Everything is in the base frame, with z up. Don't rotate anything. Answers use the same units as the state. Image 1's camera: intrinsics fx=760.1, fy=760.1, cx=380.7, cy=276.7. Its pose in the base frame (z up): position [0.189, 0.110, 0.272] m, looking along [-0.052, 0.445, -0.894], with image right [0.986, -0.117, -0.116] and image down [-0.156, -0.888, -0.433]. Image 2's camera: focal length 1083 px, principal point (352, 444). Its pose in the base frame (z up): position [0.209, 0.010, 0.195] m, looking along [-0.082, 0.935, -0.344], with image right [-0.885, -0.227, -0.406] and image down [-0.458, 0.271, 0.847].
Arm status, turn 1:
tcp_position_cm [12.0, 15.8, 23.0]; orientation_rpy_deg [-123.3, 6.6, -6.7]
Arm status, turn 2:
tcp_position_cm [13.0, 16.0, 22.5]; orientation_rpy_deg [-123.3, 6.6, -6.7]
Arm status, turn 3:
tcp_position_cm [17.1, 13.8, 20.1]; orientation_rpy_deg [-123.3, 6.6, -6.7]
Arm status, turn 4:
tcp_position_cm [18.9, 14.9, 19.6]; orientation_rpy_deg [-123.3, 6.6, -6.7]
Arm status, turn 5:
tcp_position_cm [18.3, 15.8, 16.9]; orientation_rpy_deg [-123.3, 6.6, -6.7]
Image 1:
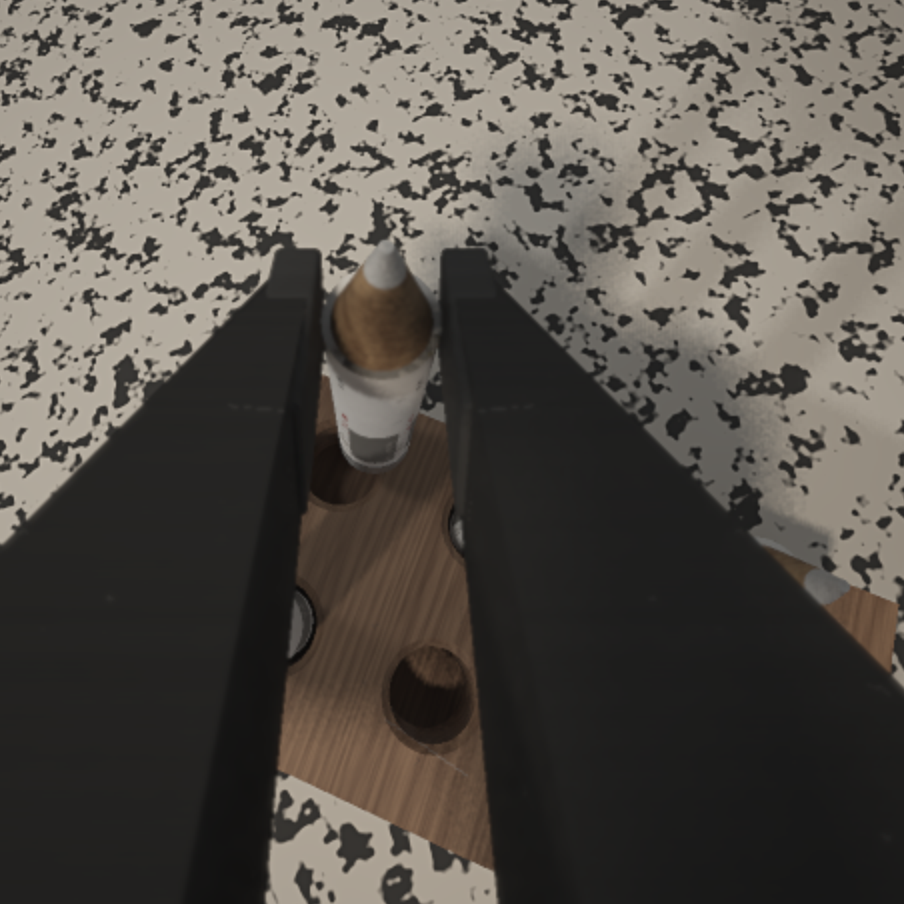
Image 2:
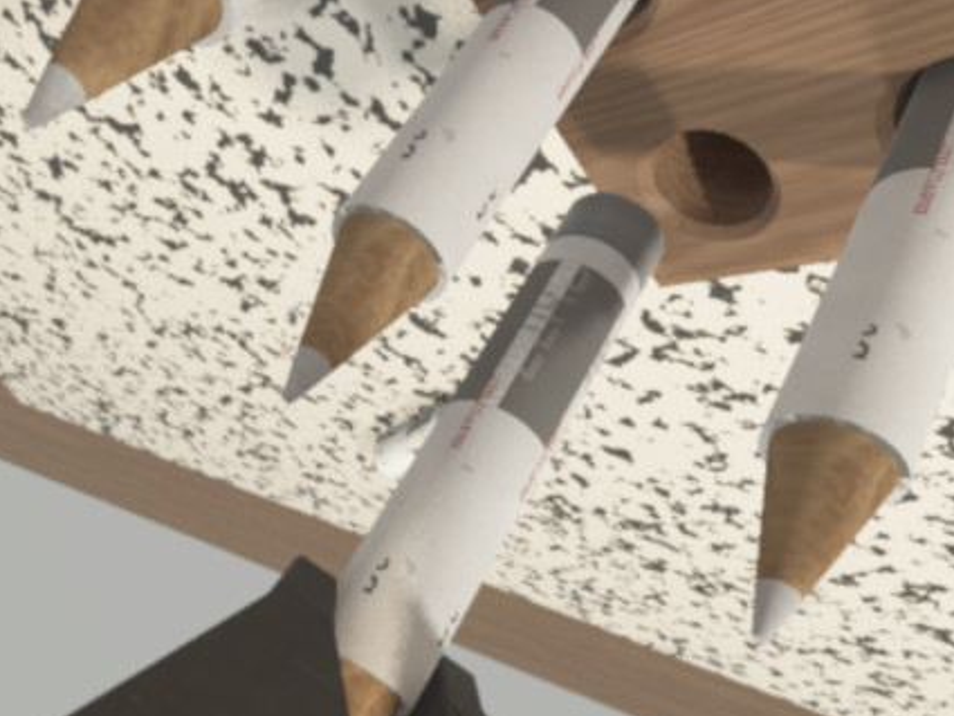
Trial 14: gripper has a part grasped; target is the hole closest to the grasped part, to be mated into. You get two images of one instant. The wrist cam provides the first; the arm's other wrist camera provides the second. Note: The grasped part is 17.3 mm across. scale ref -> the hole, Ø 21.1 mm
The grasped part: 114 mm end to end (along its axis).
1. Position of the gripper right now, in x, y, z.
[18.3, 15.8, 16.9]
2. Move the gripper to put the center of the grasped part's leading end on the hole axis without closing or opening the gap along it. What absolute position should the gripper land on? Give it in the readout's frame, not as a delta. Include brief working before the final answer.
Now at [18.3, 15.8, 16.9]
Move by [-0.9, -0.2, 0.1]
x: 18.3 - 0.9 = 17.4
y: 15.8 - 0.2 = 15.6
z: 16.9 + 0.1 = 17.0
Answer: [17.4, 15.6, 17.0]
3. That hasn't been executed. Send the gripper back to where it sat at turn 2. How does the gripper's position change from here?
[-5.3, 0.2, 5.6]
